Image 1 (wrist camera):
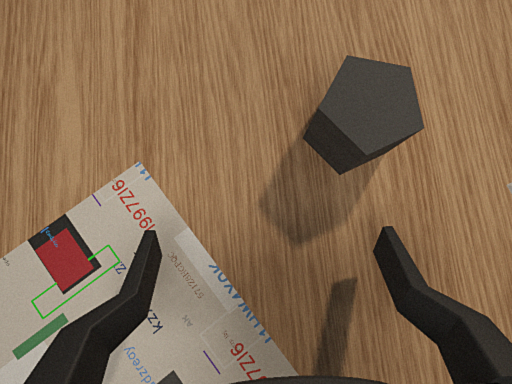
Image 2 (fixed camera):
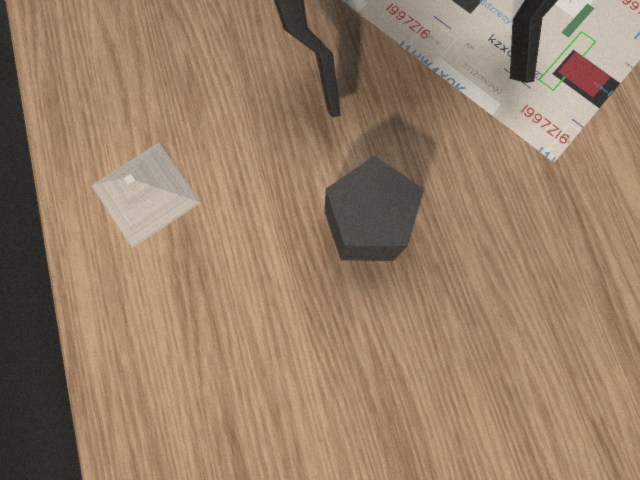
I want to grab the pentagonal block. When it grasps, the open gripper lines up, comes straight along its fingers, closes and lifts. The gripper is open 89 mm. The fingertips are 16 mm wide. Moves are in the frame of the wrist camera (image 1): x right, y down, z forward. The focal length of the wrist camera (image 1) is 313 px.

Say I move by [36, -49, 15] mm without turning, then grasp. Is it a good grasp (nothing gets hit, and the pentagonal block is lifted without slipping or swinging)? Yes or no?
Yes

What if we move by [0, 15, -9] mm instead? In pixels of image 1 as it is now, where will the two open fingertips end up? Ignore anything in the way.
[151, 288] and [386, 283]
